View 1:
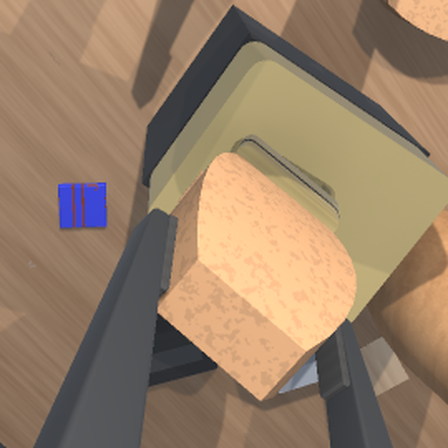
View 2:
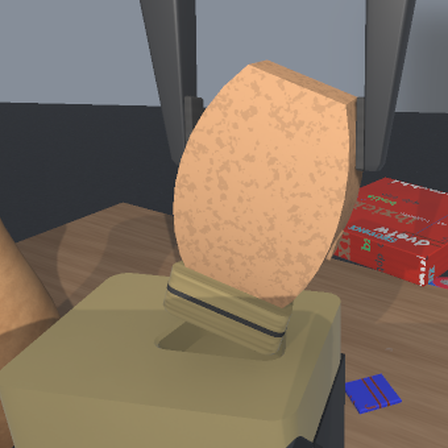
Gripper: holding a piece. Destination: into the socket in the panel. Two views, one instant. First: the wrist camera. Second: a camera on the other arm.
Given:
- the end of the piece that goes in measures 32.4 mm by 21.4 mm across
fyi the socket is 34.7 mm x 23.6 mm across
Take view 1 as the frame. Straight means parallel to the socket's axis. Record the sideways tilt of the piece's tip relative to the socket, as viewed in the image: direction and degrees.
Right, 13°
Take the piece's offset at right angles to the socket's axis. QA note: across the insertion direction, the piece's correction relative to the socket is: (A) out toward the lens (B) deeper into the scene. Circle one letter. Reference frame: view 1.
B
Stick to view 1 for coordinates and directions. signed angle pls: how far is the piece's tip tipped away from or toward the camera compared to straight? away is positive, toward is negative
+14°
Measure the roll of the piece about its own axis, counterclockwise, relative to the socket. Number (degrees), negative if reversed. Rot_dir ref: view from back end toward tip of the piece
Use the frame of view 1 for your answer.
-2
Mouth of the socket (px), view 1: [268, 196]
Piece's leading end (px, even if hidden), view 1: [273, 194]
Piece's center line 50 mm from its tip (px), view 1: [245, 281]
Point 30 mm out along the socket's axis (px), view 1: [288, 257]
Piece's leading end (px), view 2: [231, 316]
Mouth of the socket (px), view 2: [230, 329]
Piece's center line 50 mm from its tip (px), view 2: [284, 148]
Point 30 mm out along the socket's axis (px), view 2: [221, 232]
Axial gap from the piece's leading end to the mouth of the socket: 6.9 mm
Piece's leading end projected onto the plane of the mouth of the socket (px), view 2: [233, 337]
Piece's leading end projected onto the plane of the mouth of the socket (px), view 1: [269, 182]
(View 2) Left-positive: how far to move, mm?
0.8 mm
